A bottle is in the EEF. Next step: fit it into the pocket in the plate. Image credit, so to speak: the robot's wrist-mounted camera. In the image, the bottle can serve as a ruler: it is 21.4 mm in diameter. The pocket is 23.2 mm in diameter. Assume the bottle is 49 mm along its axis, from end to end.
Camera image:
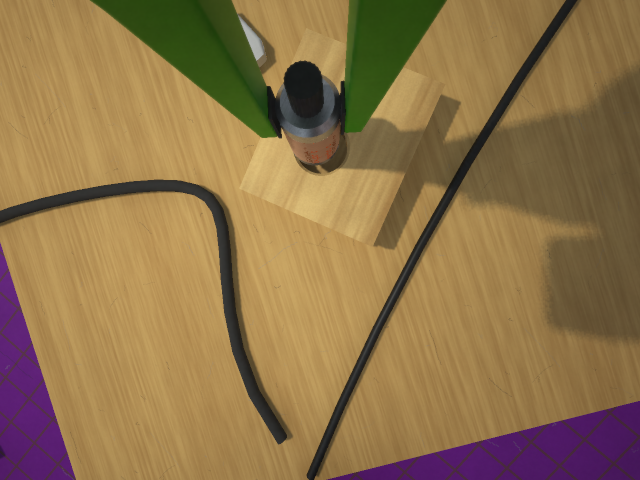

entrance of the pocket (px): (321, 147)
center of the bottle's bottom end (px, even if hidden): (315, 142)
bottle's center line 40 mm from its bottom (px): (306, 97)
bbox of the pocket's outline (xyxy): [295, 121, 347, 173]
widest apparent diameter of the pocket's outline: 52 px
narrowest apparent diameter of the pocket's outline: 51 px
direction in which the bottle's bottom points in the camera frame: [0.05, 0.01, 1.00]
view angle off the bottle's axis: 20°

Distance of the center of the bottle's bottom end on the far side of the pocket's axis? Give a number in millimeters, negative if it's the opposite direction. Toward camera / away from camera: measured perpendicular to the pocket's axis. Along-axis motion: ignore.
+2.5

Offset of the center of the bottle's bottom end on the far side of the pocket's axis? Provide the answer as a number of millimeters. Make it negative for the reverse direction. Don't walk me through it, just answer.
+2.5

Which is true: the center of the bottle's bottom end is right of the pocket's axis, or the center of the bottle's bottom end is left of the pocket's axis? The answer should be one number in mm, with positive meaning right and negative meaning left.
-2.3

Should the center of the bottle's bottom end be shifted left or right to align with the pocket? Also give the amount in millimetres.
right, 2.3 mm
